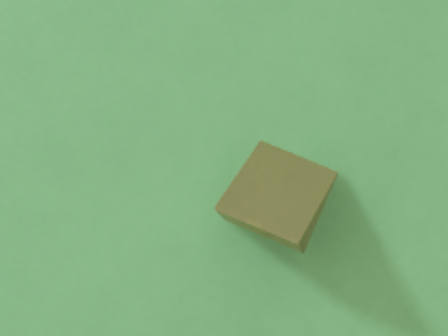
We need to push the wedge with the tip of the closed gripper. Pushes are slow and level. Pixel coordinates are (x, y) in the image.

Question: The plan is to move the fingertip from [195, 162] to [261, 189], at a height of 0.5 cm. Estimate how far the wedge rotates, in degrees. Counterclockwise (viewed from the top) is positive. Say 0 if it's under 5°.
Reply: -21
